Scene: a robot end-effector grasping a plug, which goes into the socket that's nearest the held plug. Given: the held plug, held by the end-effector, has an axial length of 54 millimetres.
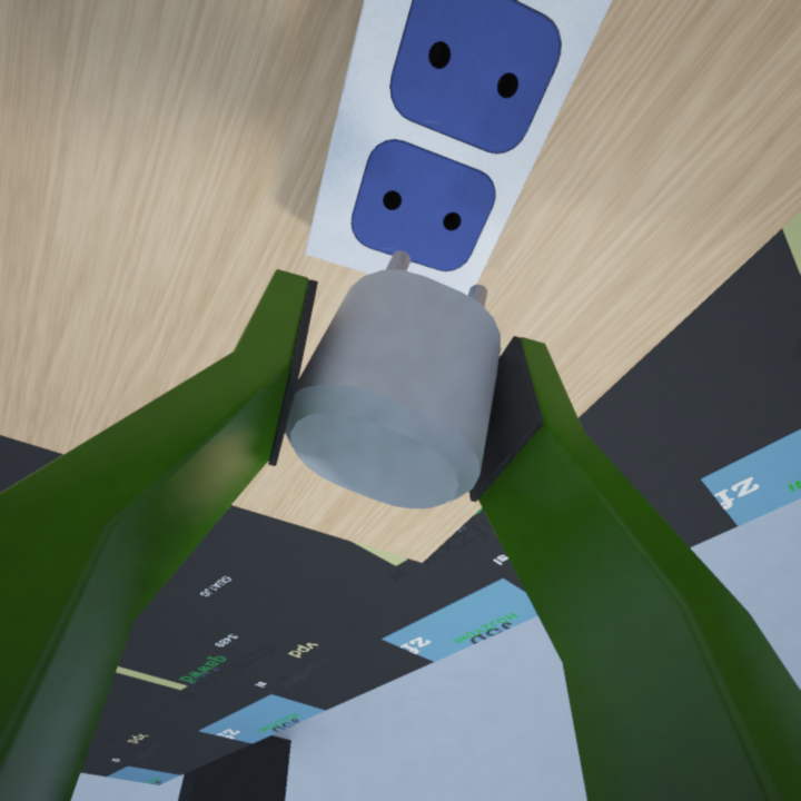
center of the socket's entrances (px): [422, 211]
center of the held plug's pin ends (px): [440, 274]
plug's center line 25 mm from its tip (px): [415, 345]
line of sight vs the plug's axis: 34°
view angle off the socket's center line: 18°
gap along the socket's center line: 42.2 mm
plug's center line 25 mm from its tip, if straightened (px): [457, 330]

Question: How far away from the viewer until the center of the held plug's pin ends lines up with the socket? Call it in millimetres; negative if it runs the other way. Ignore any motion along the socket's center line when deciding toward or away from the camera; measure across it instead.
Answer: -1.2

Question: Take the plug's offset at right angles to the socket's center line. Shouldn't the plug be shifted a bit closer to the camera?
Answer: Yes

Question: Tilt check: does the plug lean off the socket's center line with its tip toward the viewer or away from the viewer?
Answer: toward

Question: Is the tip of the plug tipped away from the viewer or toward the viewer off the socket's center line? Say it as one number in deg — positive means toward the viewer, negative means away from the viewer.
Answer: +3

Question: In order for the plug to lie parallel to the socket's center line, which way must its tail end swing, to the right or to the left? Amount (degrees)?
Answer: 20° right

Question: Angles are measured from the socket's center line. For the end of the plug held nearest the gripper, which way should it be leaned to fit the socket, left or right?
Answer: right

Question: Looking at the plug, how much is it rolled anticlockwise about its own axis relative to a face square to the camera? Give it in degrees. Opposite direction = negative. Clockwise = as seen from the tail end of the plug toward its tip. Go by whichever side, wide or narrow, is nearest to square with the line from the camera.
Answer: -4
